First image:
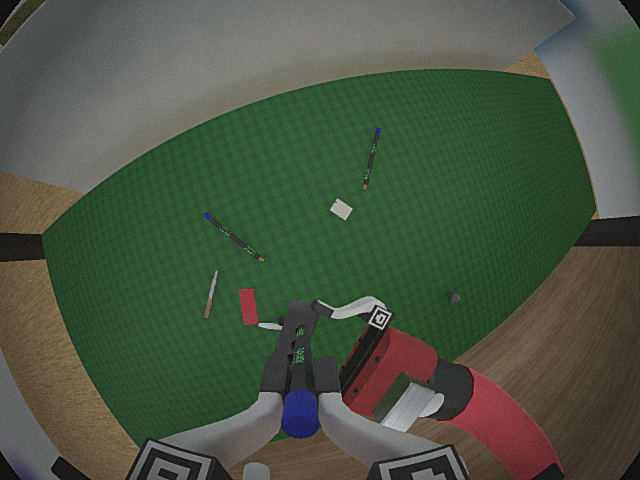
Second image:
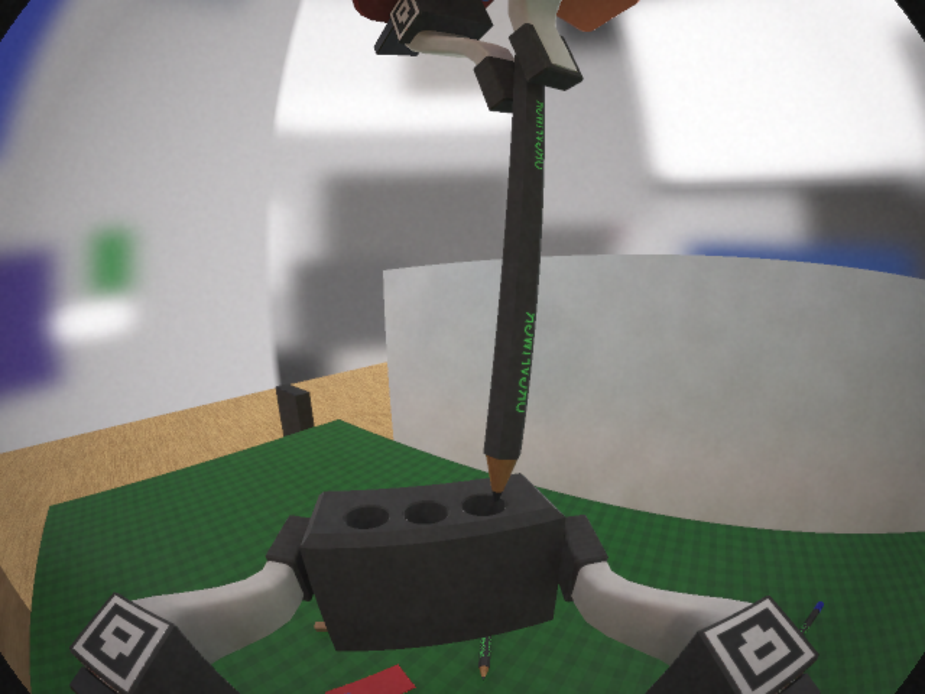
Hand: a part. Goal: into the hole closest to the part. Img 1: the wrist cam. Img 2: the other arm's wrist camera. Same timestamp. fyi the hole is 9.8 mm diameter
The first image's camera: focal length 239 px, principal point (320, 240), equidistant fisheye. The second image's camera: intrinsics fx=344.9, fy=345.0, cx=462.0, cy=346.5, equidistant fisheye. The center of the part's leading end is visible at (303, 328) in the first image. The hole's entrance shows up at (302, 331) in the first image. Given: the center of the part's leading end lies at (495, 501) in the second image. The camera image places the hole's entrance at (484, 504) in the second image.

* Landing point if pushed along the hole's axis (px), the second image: (495, 501)
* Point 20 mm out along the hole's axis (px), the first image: (300, 340)
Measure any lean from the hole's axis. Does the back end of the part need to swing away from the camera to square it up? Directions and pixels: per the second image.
No
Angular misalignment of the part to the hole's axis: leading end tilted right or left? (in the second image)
Left
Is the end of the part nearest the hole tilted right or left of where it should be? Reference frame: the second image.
left
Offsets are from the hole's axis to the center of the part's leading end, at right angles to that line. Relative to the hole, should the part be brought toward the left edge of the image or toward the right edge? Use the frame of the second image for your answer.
It should be brought toward the left edge.
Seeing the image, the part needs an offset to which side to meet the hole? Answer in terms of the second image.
The left
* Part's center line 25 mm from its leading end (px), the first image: (302, 334)
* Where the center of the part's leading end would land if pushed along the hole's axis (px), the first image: (303, 328)
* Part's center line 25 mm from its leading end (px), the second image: (509, 392)
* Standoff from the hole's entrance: 0 mm
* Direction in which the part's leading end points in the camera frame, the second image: [-0.10, 1.00, 0.01]
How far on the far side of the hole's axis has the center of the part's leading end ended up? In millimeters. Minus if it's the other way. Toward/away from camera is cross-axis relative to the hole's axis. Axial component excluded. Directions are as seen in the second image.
1
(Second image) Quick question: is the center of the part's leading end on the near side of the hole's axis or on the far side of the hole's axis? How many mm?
1 mm to the far side
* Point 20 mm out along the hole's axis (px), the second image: (482, 419)
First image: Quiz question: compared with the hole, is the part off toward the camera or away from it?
Toward it
